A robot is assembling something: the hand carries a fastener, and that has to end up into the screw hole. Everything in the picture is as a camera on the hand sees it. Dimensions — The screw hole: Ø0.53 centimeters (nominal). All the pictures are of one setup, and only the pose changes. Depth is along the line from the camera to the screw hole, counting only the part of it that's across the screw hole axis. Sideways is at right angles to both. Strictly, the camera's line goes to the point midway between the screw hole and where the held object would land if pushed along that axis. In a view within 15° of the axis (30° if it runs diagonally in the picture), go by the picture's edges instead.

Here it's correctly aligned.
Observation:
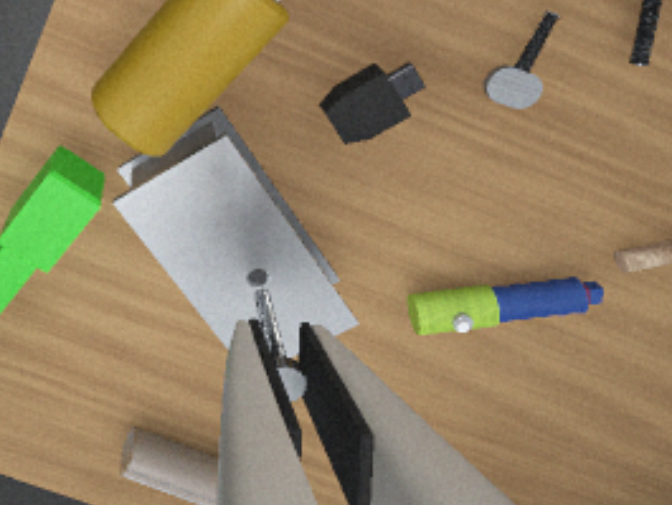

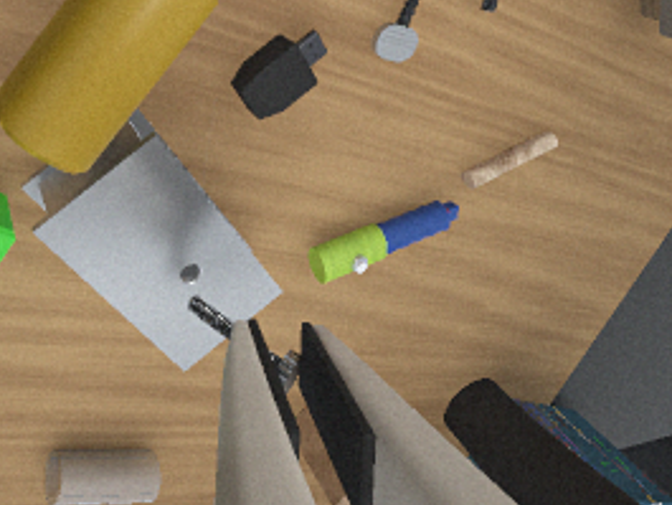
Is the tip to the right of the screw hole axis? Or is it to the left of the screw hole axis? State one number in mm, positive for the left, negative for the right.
3.0
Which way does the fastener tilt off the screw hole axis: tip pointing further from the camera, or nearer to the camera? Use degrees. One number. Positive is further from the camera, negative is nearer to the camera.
-19
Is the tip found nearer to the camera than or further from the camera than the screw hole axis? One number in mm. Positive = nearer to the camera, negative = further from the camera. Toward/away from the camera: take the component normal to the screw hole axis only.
-2.0
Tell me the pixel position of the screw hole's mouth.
(190, 274)

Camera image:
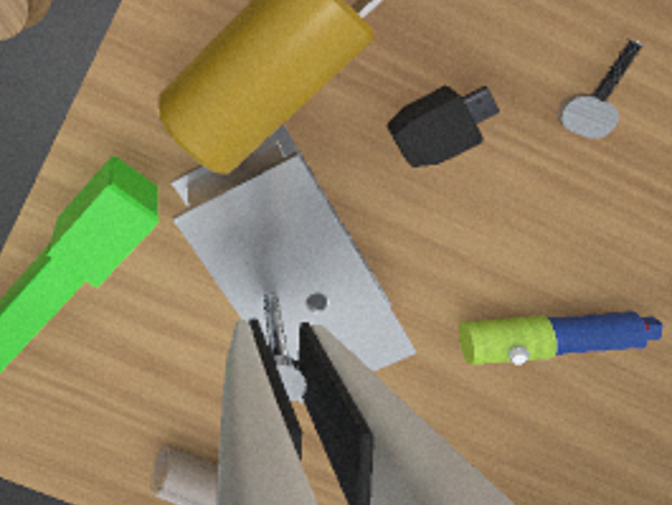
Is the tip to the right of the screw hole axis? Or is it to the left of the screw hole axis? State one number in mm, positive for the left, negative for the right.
10.7
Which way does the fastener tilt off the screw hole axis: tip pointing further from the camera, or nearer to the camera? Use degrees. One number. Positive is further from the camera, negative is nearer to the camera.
4
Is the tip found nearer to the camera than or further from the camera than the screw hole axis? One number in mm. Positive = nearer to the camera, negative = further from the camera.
5.1
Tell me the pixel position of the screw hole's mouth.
(317, 303)

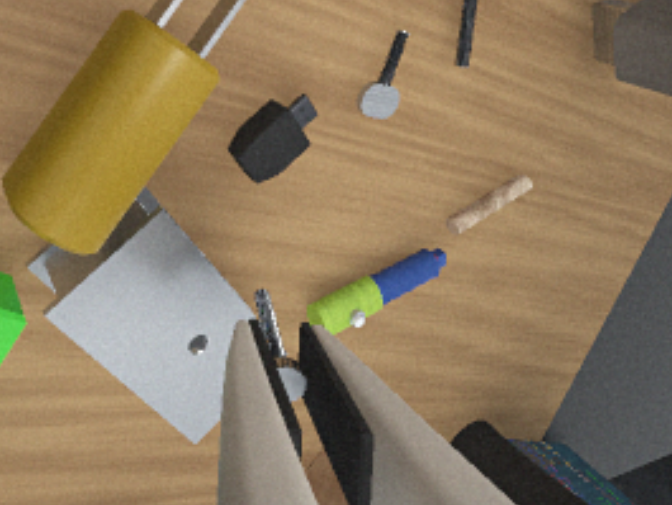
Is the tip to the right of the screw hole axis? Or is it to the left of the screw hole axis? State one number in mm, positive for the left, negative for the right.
-19.8
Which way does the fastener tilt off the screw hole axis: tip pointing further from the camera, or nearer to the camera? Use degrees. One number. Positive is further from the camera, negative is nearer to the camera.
14
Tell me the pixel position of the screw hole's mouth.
(198, 344)

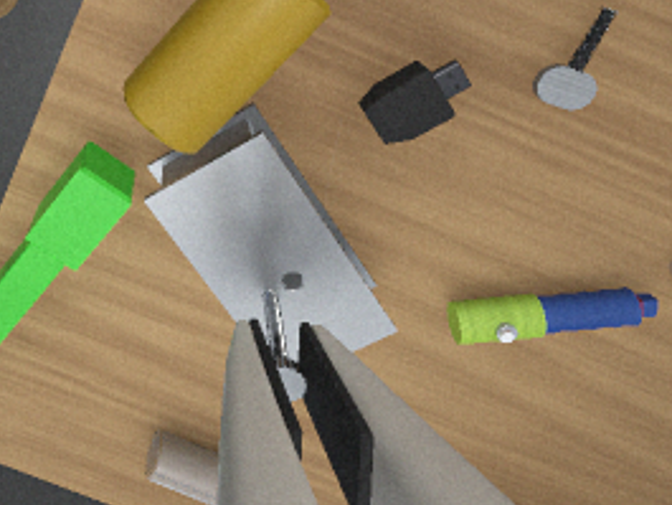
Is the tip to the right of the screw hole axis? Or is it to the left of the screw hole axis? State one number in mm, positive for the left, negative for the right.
6.2
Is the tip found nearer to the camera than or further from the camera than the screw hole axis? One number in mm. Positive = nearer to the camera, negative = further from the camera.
-0.9
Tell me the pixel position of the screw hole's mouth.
(292, 282)

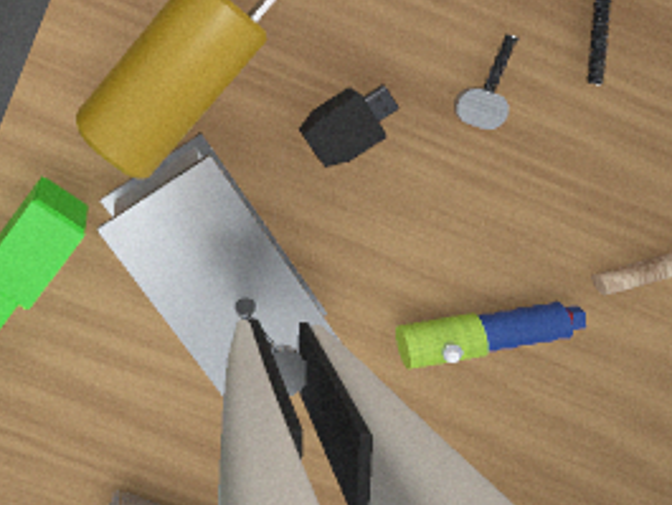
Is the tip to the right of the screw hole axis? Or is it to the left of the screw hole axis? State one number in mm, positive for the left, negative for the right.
0.6
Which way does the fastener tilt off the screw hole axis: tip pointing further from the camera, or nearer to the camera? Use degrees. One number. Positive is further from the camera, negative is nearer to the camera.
12
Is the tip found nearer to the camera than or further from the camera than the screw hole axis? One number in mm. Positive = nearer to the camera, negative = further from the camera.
-1.9
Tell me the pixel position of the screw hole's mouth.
(245, 308)

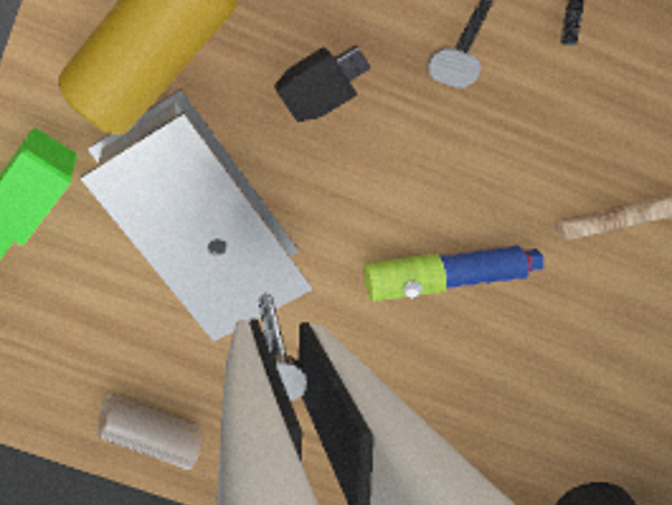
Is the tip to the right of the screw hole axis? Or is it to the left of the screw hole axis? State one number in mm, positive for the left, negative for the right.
-9.8
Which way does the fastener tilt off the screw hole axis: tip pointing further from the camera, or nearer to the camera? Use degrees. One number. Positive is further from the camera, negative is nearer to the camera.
5
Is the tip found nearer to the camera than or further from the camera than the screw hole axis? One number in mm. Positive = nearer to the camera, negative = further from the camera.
-3.8
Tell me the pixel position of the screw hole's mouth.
(217, 248)
